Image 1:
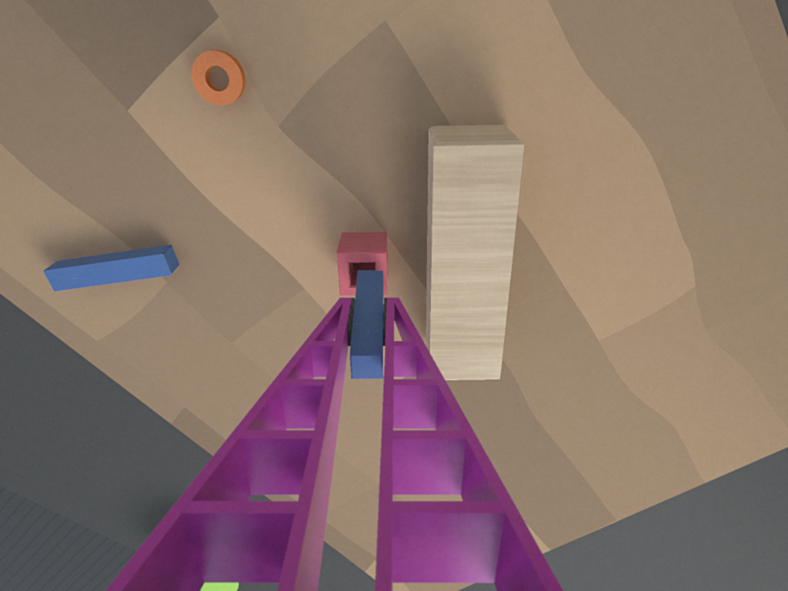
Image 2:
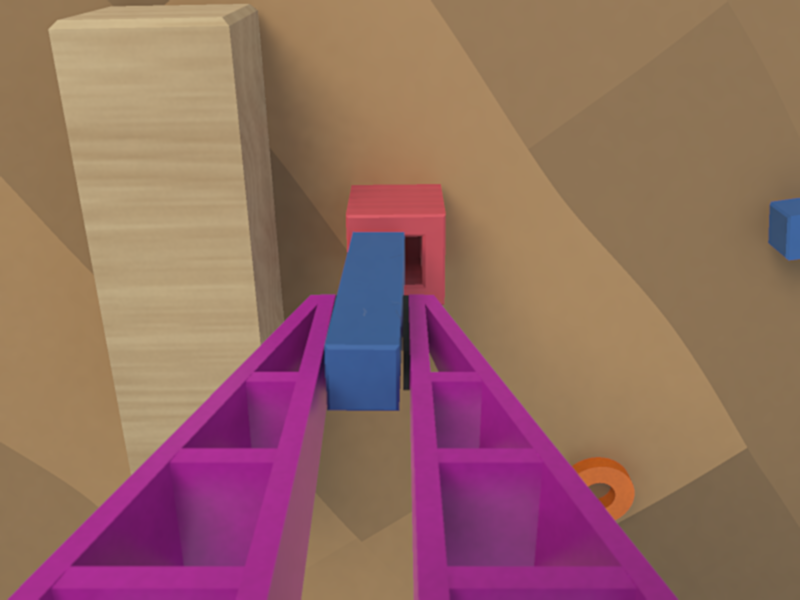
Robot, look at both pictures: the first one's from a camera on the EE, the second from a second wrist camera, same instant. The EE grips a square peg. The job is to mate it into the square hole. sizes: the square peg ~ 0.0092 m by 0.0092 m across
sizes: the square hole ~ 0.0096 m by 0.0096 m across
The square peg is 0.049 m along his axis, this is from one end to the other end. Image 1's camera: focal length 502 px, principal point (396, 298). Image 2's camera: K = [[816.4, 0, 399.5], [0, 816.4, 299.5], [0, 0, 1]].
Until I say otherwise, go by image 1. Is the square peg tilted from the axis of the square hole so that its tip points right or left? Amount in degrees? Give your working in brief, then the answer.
Tip at (370, 281)
30 mm back along its center line: (368, 328)
If it were straight, that would be at (366, 324)
The difference has a component of 2.4 px right
At about 3.18 px/mm, that's 2.4 / 3.18 = 0.8 mm
Its tail end leans asin(0.8 / 30) = 2° that way, so its tip points left
Answer: Left, 2°
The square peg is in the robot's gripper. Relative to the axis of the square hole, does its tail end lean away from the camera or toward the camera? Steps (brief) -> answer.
If it were straight, the square peg would be seen about 27° from end-on
It's seen about 30° from end-on
Its tail end leans 30 - 27 = 3° away from the camera, so its tip points toward the camera
Answer: Away
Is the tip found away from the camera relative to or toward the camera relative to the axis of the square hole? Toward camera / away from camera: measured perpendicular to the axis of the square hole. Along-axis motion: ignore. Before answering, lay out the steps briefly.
Image 1: tip at (370, 281), square hole at (362, 275)
Image 2: tip at (379, 255), square hole at (396, 262)
Let g be the gap along the axis, d the offset away from image 1's camera, and s the offset to the right in image 1
s ≈ 3.3 mm
In image 1 it looks 1.8 mm out along the axis: 0.45 g + 0.89 d - 0.02 s = 1.8
In image 2 it looks -1.1 mm out along the axis: 0.37 g - 0.92 d - 0.11 s = -1.1
Solving: g = 1.4 mm, d = 1.4 mm
Answer: Away
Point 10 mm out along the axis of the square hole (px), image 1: (360, 287)
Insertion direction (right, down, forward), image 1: [0.00, -0.48, 0.87]
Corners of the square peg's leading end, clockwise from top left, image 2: (355, 233), (402, 233), (402, 277), (356, 277)
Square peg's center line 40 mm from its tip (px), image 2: (366, 349)
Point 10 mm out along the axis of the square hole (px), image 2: (396, 283)
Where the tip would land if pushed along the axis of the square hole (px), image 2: (379, 253)
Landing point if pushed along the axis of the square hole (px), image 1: (371, 279)
